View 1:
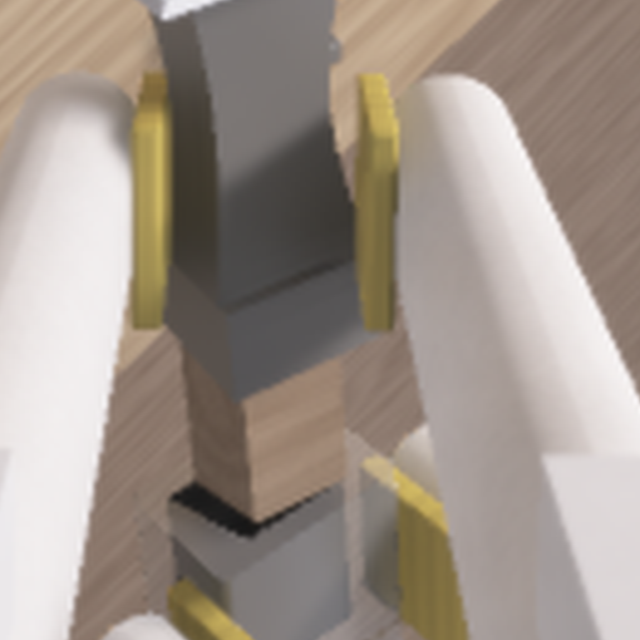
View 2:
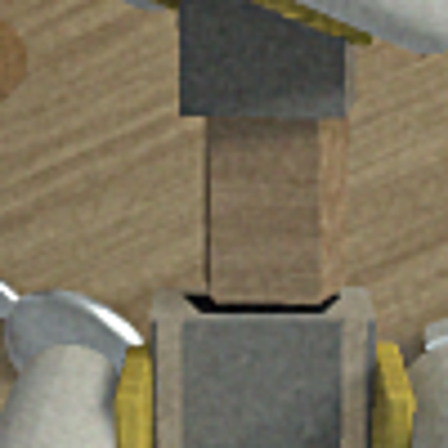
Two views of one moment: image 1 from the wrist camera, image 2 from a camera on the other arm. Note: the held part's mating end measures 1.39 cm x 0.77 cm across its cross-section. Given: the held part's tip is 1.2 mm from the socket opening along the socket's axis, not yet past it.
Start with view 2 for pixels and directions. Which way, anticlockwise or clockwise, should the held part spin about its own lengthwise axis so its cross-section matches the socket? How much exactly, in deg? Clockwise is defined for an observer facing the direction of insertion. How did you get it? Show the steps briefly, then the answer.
Across its tip, its midline runs from (202, 292) to (338, 296)
Matched to the socket, that would run from (201, 294) to (338, 294)
So it's rolled about 8° clockwise
Answer: anticlockwise, 8°
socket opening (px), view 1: (264, 482)
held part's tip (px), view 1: (279, 477)
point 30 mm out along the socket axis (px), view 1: (241, 220)
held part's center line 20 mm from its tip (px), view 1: (265, 305)
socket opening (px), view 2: (262, 303)
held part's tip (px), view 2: (270, 294)
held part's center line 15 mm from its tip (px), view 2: (270, 136)
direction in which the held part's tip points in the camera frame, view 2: [0.00, 0.98, 0.20]
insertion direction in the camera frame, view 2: [0.00, 0.98, 0.20]
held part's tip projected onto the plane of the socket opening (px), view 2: (270, 306)
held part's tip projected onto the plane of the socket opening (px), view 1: (280, 486)
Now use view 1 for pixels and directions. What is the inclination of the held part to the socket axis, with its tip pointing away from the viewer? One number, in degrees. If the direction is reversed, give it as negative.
0
